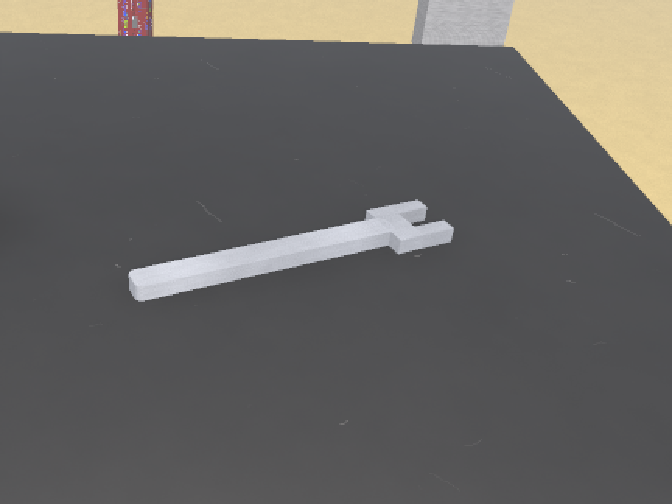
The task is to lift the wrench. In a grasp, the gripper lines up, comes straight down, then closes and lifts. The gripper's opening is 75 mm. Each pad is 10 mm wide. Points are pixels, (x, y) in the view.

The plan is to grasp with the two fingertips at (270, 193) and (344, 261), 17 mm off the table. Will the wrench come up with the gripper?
No.
